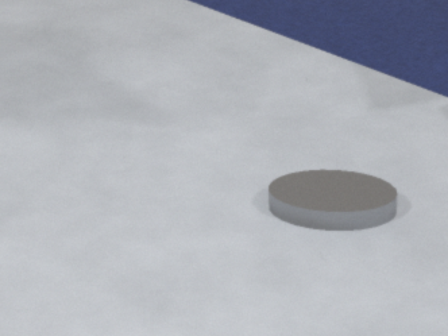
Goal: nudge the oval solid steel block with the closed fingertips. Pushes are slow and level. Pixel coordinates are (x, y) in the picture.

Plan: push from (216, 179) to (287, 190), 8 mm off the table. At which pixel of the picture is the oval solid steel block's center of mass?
(332, 199)

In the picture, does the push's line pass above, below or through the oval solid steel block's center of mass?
Through it

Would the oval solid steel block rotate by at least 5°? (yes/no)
no
